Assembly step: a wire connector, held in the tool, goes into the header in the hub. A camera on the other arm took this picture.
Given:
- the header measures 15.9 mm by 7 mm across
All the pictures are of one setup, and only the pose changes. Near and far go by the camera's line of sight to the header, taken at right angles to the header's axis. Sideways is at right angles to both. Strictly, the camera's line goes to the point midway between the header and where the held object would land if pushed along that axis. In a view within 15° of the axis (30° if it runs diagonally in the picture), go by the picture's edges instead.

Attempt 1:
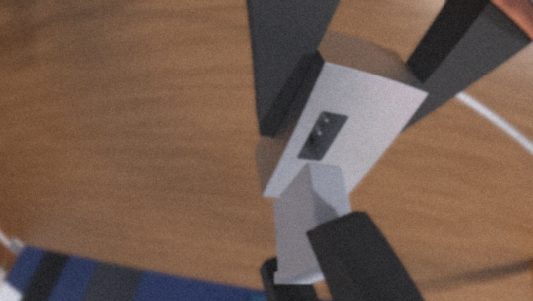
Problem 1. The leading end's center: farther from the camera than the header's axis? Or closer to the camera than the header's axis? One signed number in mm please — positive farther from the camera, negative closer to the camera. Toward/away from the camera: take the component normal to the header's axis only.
-10.7

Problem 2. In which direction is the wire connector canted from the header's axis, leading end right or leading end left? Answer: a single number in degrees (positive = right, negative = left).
6

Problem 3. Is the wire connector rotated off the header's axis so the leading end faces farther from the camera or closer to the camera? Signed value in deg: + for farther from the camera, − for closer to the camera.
-6

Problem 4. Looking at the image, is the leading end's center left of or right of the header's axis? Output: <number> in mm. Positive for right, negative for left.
-6.0

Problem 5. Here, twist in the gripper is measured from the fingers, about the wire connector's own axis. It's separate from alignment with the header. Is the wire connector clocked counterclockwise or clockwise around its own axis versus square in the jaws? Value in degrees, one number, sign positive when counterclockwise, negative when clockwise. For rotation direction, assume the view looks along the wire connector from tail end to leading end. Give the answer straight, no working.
0
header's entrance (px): x=321, y=138
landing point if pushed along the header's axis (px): x=284, y=114

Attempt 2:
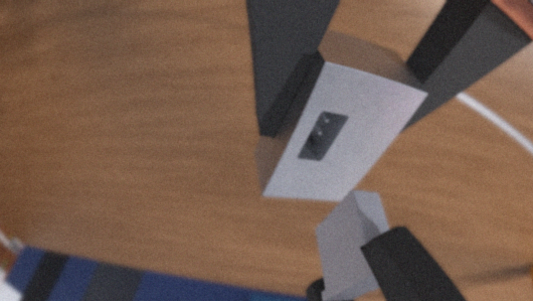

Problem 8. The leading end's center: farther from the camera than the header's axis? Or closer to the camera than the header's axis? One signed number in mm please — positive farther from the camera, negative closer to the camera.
0.0

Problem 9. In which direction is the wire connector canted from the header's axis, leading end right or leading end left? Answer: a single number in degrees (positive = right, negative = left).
0

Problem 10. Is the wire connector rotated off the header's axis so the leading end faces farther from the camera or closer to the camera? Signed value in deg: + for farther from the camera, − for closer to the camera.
0

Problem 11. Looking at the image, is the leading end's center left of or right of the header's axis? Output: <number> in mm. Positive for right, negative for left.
0.0

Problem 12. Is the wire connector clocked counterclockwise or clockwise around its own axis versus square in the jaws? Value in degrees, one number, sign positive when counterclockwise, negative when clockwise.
0
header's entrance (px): x=321, y=138
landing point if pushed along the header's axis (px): x=321, y=138
